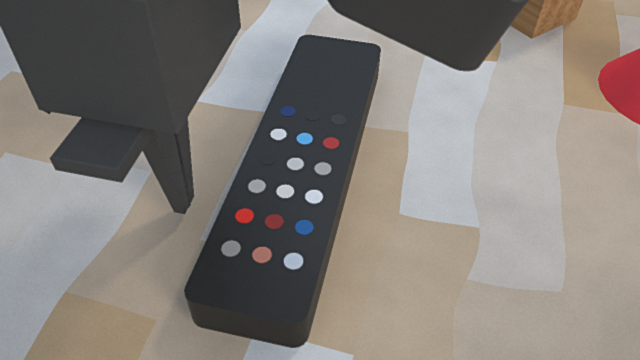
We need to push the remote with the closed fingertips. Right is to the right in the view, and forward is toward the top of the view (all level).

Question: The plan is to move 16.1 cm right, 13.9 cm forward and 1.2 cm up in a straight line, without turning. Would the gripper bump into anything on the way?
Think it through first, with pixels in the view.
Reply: Path of the gripper's tip: (184, 205) to (499, 9)
Height above the table: 0.5 cm to 1.7 cm
After 3.1 cm, a finger hits the remote at (246, 153).
Answer: Yes
